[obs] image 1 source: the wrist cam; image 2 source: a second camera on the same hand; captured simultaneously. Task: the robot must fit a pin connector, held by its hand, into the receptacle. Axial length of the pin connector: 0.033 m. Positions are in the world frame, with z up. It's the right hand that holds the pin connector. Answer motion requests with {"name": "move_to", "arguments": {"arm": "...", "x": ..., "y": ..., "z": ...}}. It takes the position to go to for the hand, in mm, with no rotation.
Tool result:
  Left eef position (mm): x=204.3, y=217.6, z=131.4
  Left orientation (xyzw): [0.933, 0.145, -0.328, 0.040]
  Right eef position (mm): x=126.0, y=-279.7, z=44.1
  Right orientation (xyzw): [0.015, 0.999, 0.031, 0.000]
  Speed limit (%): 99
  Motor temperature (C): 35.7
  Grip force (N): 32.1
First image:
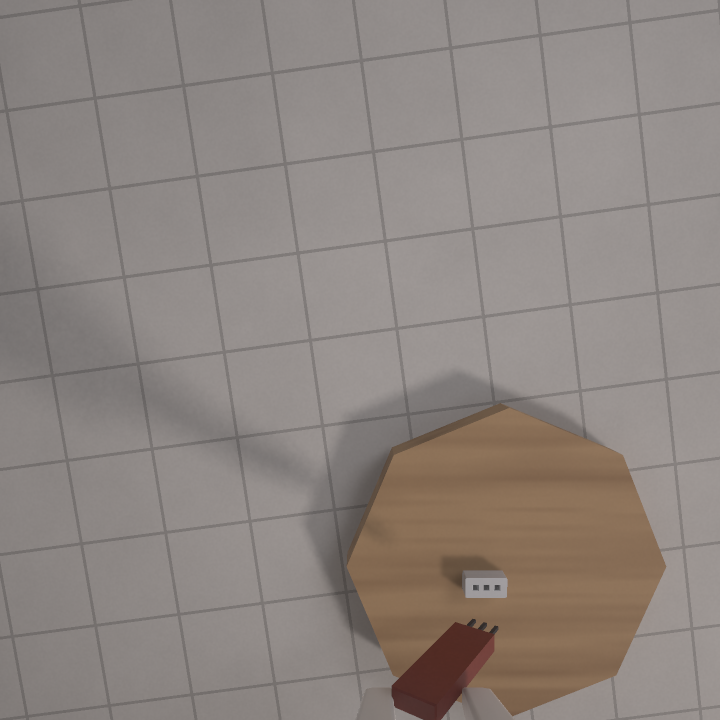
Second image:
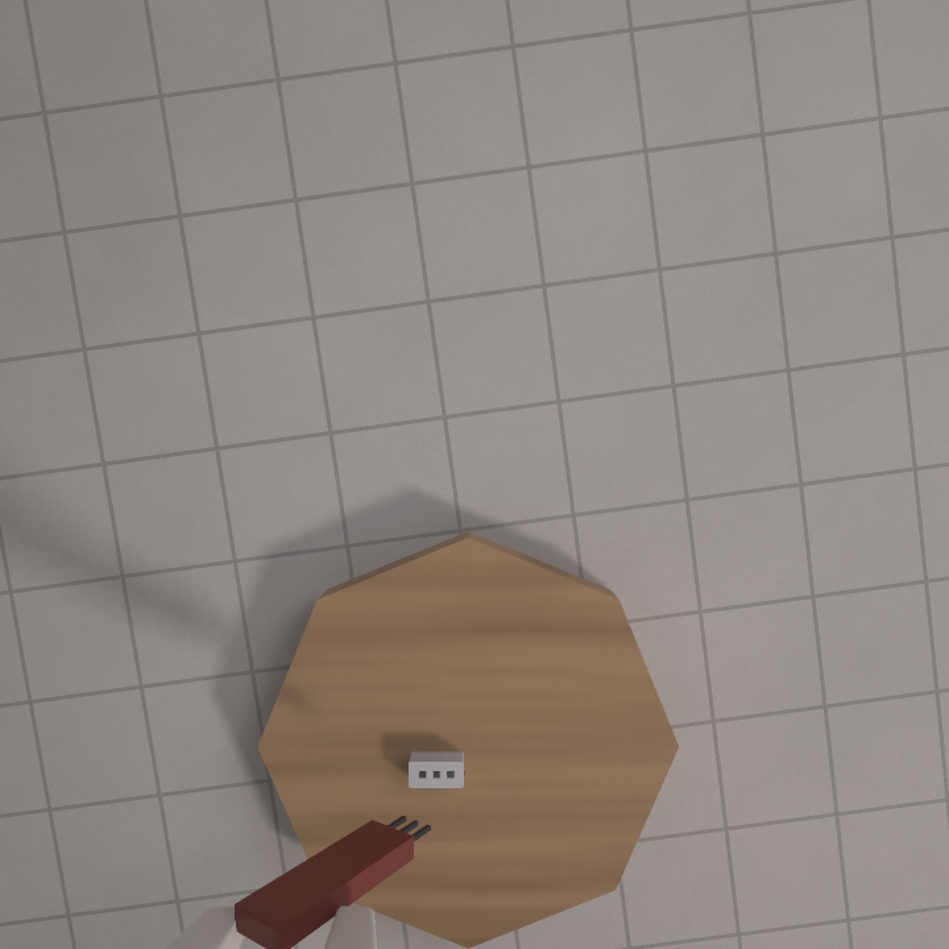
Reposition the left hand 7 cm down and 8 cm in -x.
{"name": "move_to", "arguments": {"arm": "left", "x": 124.3, "y": 217.6, "z": 61.4}}
